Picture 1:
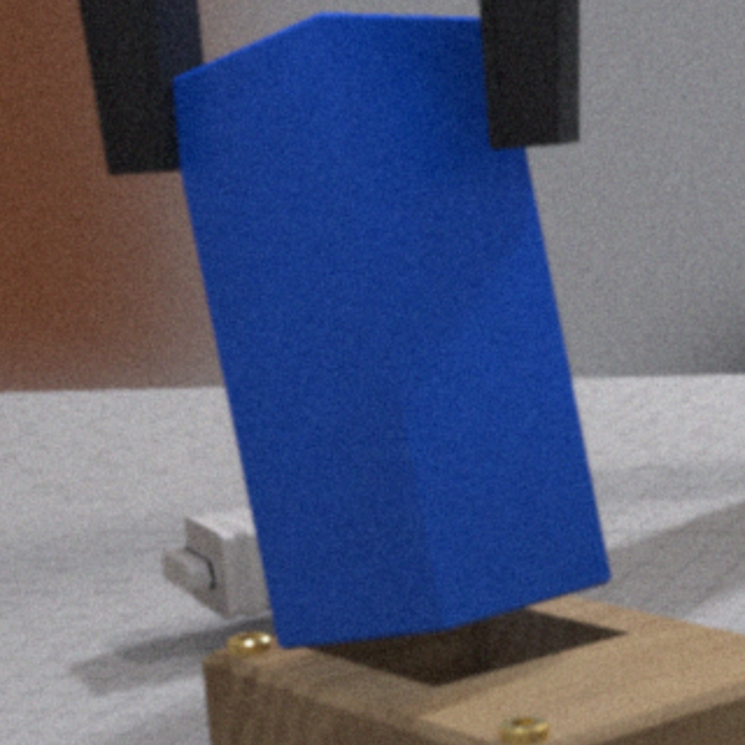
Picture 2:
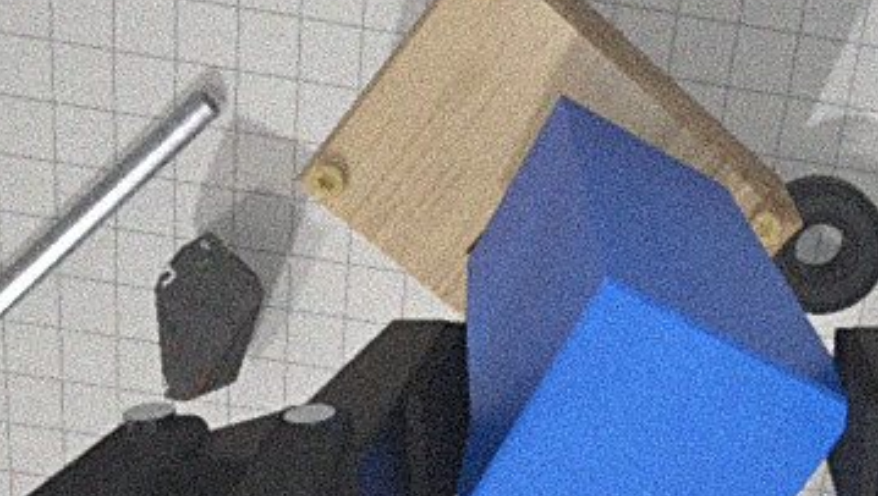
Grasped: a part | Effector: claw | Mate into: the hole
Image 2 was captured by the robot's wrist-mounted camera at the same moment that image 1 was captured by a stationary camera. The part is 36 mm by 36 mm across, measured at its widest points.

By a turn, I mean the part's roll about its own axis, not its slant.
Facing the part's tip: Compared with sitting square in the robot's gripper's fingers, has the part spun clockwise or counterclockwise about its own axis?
Counterclockwise
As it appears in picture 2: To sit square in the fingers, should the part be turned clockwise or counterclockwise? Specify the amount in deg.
31° counterclockwise
